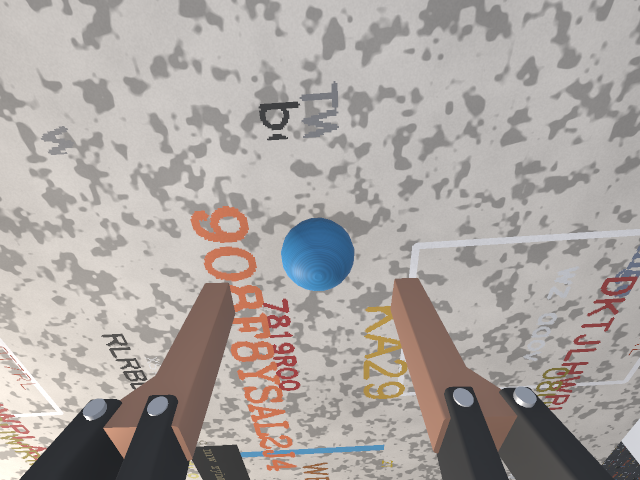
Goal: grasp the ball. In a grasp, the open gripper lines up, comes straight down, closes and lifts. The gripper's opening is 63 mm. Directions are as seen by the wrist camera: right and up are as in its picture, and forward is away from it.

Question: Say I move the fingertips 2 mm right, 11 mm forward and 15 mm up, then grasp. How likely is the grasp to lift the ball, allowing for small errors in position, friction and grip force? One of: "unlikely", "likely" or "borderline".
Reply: likely

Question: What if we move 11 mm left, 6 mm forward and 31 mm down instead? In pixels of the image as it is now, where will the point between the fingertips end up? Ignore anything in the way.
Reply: (286, 370)
